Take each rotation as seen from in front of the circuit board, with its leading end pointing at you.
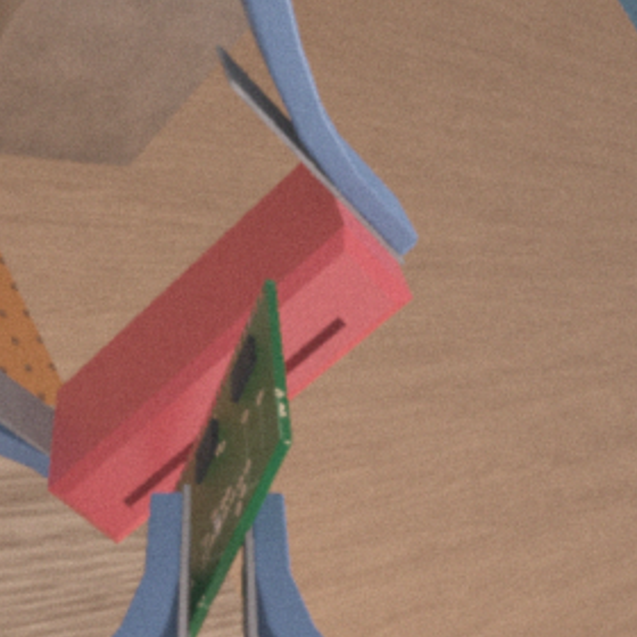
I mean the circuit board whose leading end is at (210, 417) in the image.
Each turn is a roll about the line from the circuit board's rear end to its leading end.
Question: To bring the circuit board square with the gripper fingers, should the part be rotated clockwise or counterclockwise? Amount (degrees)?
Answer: 20.8° clockwise
